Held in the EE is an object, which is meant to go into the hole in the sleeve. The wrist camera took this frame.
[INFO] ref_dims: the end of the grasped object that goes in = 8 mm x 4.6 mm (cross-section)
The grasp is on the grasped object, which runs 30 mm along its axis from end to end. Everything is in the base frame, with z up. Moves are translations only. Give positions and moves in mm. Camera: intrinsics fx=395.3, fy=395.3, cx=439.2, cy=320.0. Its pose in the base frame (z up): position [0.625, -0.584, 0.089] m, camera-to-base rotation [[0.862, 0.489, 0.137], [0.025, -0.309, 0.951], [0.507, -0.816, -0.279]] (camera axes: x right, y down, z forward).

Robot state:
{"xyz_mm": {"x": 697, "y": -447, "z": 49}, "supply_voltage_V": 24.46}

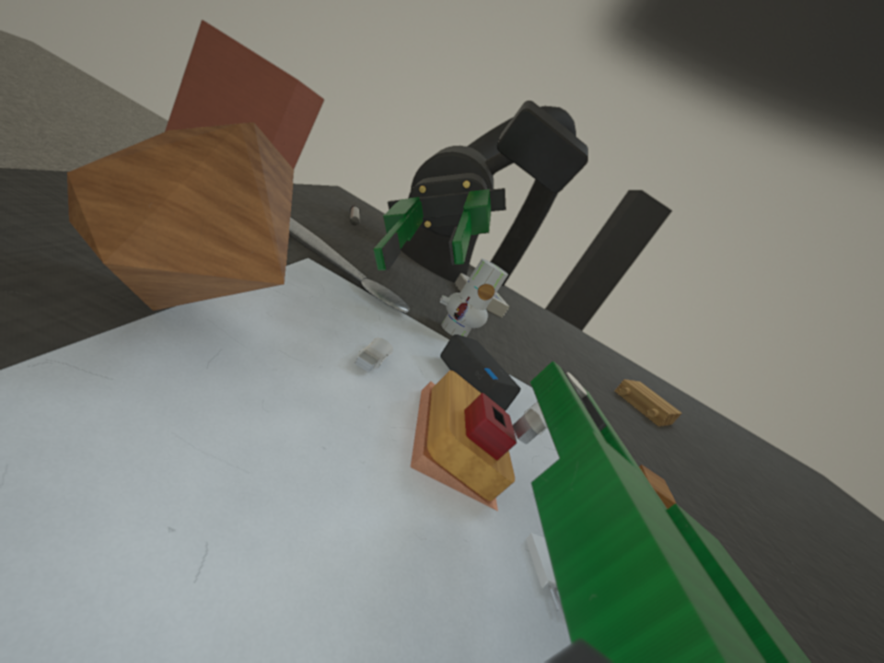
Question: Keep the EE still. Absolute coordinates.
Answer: {"x": 697, "y": -447, "z": 49}
